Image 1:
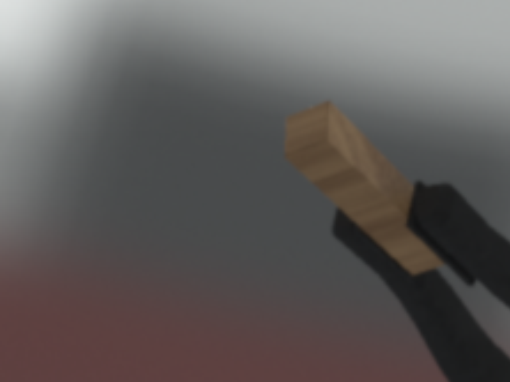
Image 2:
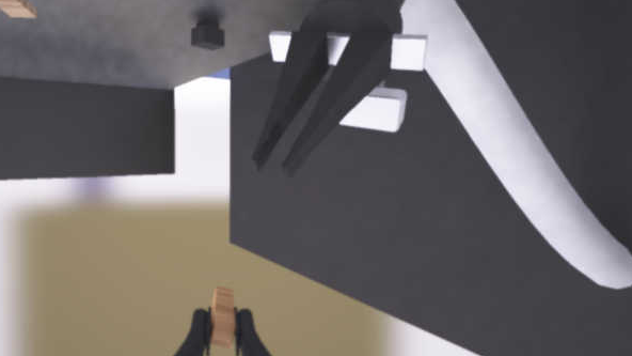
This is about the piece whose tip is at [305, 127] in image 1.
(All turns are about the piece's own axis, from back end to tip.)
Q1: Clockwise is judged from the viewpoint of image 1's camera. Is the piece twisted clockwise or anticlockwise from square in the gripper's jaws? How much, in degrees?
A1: Anticlockwise, 14°
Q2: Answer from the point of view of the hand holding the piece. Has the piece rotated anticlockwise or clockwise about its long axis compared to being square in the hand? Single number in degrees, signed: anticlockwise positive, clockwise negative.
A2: -14
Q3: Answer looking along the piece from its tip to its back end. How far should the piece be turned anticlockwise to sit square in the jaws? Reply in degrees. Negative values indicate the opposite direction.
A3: -14
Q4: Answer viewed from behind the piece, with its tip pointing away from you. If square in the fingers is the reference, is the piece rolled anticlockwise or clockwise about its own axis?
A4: Clockwise
